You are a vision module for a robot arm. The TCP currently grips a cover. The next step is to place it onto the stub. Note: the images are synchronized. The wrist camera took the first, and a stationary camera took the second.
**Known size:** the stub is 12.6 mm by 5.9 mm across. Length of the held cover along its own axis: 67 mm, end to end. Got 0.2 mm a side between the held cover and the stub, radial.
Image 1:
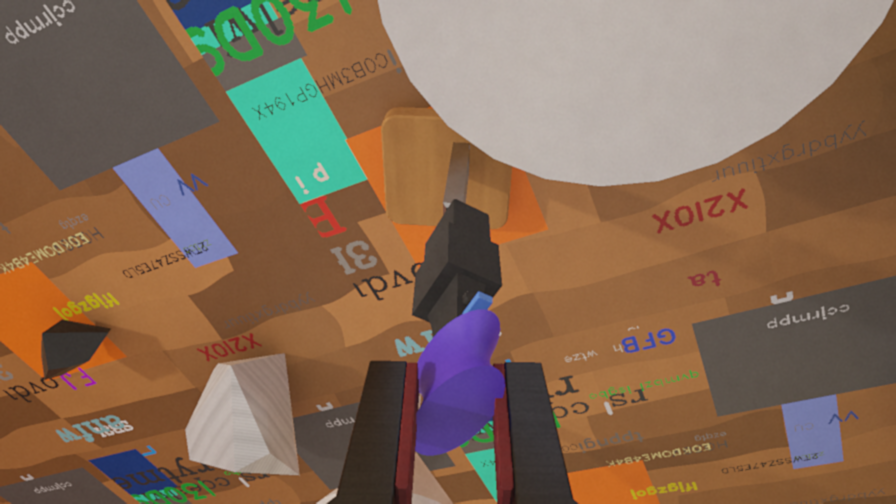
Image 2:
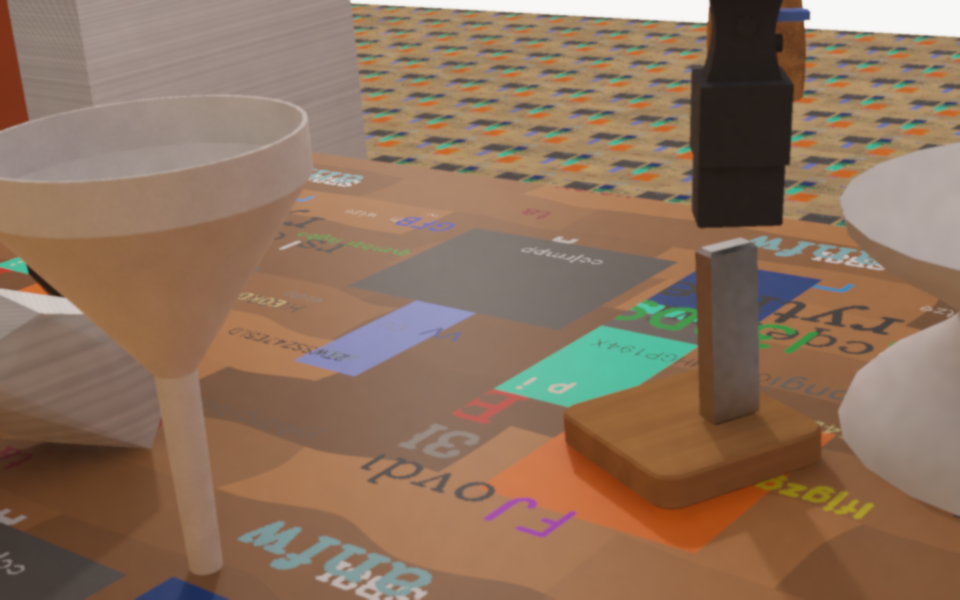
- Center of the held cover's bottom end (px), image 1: [456, 229]
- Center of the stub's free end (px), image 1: [452, 222]
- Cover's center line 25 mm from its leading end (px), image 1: [456, 283]
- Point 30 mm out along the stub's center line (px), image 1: [443, 286]
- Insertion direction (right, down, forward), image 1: [0.08, -0.60, 0.80]
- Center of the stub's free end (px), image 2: [726, 244]
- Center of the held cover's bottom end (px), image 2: [736, 218]
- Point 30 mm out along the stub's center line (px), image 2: [723, 111]
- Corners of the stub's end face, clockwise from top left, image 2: [701, 247], [740, 237], [751, 241], [711, 251]
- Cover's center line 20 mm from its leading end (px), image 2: [739, 130]
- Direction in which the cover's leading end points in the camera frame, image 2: [0.03, 0.92, 0.40]
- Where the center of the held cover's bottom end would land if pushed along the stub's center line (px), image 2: [736, 244]
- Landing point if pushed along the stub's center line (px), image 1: [458, 218]

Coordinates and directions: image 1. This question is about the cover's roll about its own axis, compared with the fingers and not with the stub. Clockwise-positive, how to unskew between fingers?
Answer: -28°

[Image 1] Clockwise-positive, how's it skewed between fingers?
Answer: +28°

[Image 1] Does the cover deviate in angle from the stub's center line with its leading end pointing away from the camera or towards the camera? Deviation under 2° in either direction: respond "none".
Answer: none

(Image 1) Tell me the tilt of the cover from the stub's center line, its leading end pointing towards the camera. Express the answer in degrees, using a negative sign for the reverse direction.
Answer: -1

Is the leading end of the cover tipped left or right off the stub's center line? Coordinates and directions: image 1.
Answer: Left

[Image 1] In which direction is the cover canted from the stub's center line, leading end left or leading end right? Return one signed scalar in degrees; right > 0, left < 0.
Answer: -4

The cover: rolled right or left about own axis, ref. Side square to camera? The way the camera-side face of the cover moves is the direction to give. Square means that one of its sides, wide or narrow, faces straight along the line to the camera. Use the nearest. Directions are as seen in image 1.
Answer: Right

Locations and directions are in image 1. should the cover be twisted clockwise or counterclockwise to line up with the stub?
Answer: counterclockwise

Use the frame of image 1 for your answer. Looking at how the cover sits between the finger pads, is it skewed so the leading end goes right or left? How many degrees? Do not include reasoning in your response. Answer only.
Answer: 0°

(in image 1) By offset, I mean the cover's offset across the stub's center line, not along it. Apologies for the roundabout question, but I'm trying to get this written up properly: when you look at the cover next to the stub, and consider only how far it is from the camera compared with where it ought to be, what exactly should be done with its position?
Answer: Move it farther from the camera

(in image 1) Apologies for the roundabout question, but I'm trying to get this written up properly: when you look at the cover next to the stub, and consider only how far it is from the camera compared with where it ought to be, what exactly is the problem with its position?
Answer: It's too close to the camera

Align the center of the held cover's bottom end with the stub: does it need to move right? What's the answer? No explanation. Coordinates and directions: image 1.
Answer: No

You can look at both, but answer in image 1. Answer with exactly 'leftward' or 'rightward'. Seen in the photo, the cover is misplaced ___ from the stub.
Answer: rightward

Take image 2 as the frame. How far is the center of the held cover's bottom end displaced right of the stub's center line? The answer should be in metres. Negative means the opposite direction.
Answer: 0.002

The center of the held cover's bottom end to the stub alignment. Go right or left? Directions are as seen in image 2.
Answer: Left
